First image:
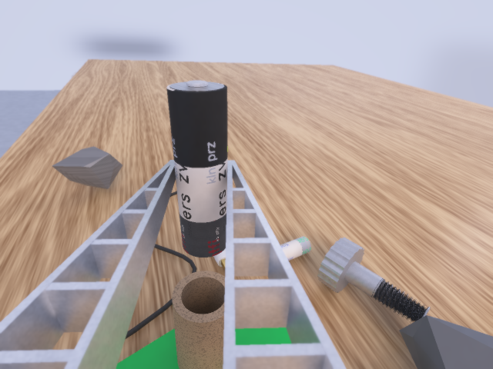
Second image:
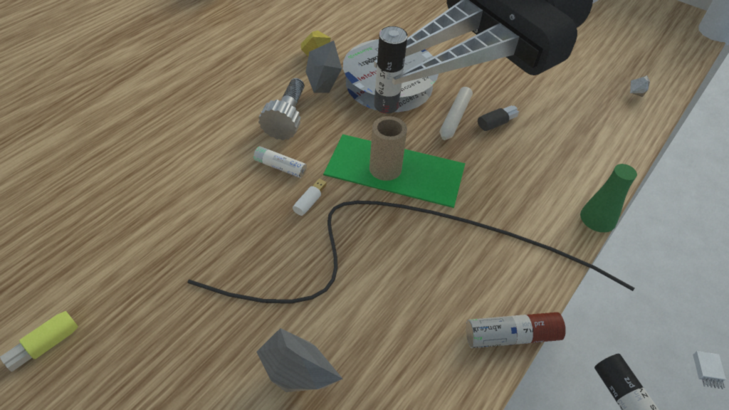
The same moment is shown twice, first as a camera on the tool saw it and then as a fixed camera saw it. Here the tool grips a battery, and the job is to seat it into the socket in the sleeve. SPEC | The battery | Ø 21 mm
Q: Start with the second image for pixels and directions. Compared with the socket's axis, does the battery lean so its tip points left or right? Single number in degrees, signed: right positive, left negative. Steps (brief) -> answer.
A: Tip at (386, 105)
50 mm back along its center line: (391, 56)
If it were straight, that would be at (391, 54)
The difference has a component of 0.4 px right
At about 1.3 px/mm, that's 0.4 / 1.3 = 0.3 mm
Its back end leans asin(0.3 / 50) = 0° that way
Answer: 0
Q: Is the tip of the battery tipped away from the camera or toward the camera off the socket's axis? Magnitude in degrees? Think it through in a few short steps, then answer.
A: If it were straight, the battery would be seen about 50° from end-on
It's seen about 47° from end-on
Its back end leans 50 - 47 = 3° toward the camera, so its tip points away from the camera
Answer: 3 deg away
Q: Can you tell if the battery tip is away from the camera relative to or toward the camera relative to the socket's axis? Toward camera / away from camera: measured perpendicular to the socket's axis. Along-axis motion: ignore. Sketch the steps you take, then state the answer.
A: The second image: tip at (386, 105), socket at (389, 127)
The first image: tip at (205, 242), socket at (203, 294)
Let g be the gap along the axis, d the offset away from the second image's camera, and s the offset to the right in the second image
s ≈ -4.7 mm
In the second image it looks 18.5 mm out along the axis: 0.74 g + 0.67 d = 18.5
In the first image it looks 22.5 mm out along the axis: 0.63 g - 0.56 d - 0.54 s = 22.5
Solving: g = 28.4 mm, d = -3.7 mm
Answer: toward
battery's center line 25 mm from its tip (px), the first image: (203, 196)
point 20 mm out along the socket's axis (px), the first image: (203, 265)
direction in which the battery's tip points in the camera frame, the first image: [-0.02, 0.88, 0.47]
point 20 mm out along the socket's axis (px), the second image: (391, 110)
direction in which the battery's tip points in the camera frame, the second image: [-0.04, 0.60, 0.80]
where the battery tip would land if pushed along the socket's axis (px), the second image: (384, 130)
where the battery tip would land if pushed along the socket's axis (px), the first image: (205, 284)
